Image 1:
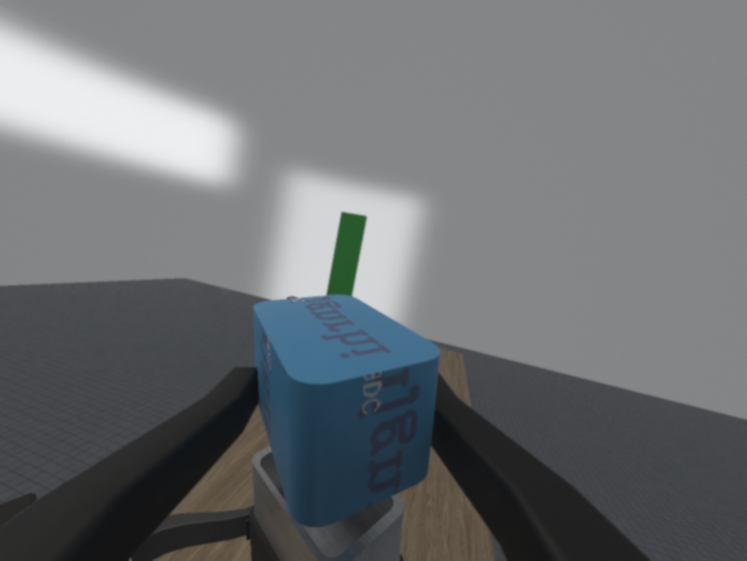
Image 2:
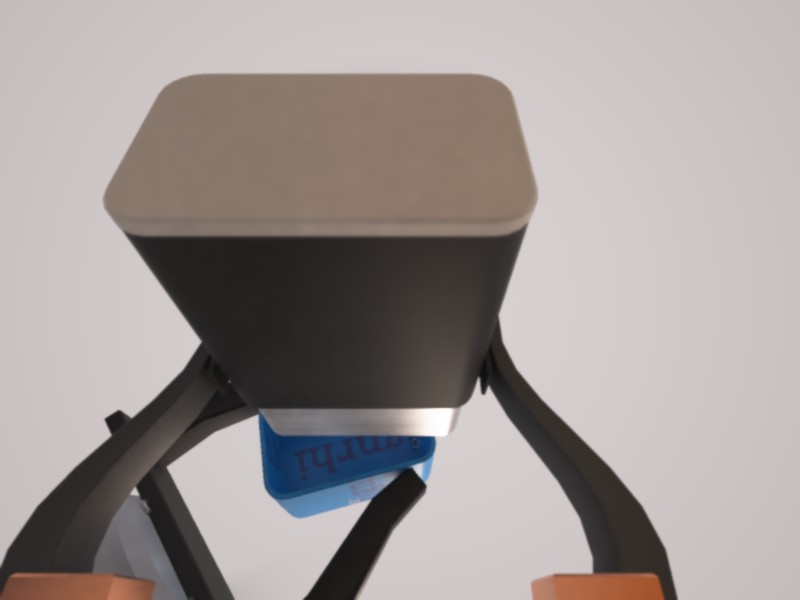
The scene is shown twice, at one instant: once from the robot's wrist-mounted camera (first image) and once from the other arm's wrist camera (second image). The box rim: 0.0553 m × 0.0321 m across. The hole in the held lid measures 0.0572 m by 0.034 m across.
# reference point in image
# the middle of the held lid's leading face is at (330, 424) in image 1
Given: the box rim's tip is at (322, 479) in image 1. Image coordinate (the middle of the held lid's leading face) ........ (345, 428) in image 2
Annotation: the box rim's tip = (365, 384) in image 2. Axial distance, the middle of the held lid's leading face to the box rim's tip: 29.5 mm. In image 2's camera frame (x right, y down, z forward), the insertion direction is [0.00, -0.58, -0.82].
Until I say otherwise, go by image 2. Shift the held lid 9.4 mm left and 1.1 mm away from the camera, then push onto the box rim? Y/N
No. That move goes the wrong way. Roll the held lid 15° counterclockwise, as seen from its rear end. Move the held lid 9.4 mm right and 1.1 mm away from the camera. Then push it straight on.

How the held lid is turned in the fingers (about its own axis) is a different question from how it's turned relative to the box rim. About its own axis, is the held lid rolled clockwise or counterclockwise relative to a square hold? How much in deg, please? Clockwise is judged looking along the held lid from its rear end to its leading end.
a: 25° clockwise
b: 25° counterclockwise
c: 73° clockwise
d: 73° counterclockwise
b

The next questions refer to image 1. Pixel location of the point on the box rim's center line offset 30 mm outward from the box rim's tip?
(323, 405)

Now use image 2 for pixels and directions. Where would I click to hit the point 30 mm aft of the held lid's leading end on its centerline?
(352, 453)

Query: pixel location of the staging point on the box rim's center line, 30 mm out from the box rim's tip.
(370, 419)

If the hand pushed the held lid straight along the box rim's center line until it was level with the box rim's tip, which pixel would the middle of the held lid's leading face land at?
(336, 394)

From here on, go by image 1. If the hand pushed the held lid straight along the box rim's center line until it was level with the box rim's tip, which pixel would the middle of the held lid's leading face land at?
(329, 502)
